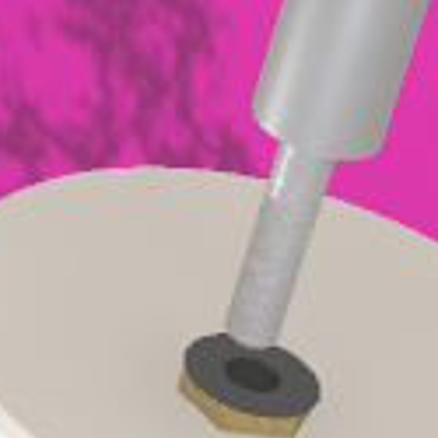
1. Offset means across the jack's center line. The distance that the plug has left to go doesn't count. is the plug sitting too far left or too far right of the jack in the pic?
too far left
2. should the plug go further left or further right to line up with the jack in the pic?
further right
